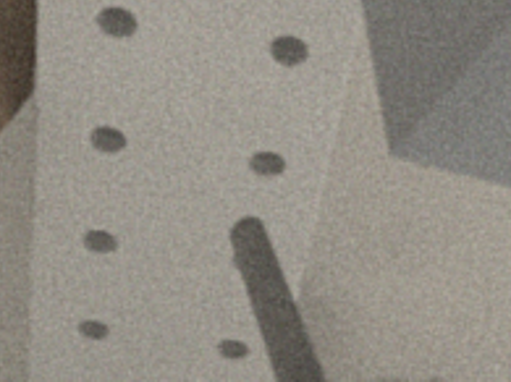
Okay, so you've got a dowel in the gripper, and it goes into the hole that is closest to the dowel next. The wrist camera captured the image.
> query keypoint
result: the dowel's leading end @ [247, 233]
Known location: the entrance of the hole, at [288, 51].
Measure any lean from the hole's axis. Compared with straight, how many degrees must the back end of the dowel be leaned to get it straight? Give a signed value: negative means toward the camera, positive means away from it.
+29.7°

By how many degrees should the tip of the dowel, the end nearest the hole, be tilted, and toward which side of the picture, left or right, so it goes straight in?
15.4° to the right

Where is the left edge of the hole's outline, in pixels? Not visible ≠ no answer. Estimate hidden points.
[267, 48]

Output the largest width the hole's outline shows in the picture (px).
41 px

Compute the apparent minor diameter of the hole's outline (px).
29 px

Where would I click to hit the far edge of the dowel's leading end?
[246, 251]

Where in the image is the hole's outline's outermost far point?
[285, 66]

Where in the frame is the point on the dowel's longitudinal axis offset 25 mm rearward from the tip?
[291, 354]

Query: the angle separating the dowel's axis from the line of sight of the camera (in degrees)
28.7 degrees

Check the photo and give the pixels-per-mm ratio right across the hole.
6.9

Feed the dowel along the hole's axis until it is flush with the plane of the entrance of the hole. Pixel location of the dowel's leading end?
[285, 52]

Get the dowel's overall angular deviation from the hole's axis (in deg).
33.1 degrees
